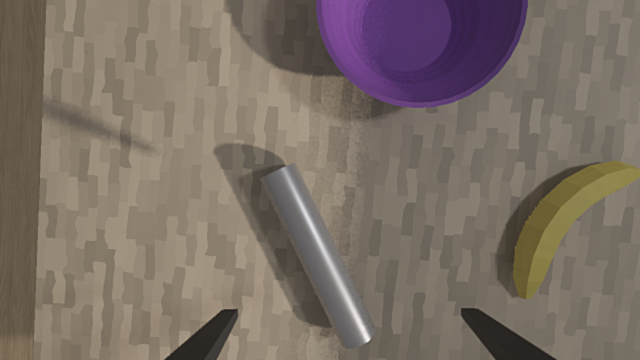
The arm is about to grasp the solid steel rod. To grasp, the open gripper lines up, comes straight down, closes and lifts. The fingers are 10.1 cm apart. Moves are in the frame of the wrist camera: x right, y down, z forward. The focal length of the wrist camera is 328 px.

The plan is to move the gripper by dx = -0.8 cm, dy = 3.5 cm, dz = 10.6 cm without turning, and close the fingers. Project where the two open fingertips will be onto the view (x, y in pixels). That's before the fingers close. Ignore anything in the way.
(262, 302) and (392, 301)

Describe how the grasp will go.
It swings in the fingers, since they grip too far from its center of mass.
